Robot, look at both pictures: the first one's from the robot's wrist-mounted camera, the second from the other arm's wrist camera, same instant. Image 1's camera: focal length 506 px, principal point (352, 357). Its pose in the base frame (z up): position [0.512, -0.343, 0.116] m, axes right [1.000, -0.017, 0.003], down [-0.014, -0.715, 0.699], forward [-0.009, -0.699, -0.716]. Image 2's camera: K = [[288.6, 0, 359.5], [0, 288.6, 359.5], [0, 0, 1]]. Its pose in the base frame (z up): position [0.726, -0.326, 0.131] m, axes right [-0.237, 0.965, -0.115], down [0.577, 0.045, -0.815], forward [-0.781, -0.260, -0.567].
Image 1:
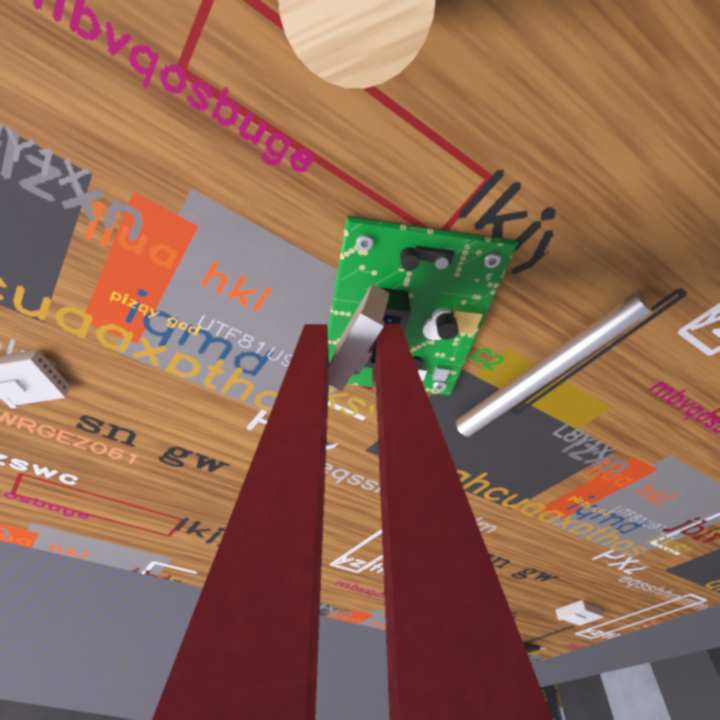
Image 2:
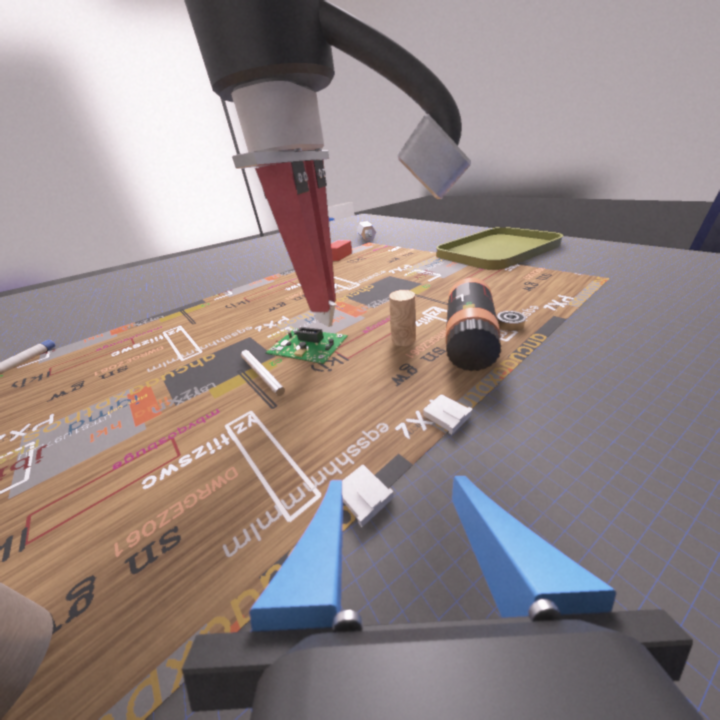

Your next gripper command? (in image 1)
Swing the held item's rear end 8° to the right and 16° further from the camera, pivoting on its leading end. Turn it 17° anticlockwise, as seen from its rear end. Move the held item 5.3 mm to the right and 13.0 mm further from the camera. Then guide it straight in.
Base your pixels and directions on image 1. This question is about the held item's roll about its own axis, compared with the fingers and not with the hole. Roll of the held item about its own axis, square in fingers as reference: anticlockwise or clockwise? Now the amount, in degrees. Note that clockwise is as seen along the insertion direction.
28° clockwise
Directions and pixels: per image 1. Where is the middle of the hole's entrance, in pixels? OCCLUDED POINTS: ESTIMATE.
(385, 340)
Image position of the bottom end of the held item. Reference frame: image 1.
(364, 316)
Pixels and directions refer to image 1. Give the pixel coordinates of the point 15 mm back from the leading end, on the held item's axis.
(354, 342)
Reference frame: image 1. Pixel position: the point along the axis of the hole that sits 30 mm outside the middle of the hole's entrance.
(391, 426)
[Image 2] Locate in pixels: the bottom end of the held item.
(323, 322)
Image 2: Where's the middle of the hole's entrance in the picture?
(308, 330)
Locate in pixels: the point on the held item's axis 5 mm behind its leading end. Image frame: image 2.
(324, 317)
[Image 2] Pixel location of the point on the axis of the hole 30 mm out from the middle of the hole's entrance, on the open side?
(301, 299)
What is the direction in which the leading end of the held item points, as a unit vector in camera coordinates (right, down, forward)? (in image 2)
[-0.19, 0.86, 0.48]
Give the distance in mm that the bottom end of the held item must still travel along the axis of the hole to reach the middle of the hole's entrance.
4.5 mm
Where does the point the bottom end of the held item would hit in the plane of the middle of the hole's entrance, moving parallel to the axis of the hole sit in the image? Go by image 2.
(324, 327)
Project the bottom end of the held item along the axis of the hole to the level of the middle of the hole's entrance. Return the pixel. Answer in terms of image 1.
(363, 305)
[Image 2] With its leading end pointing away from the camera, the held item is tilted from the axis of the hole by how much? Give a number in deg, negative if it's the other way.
-1
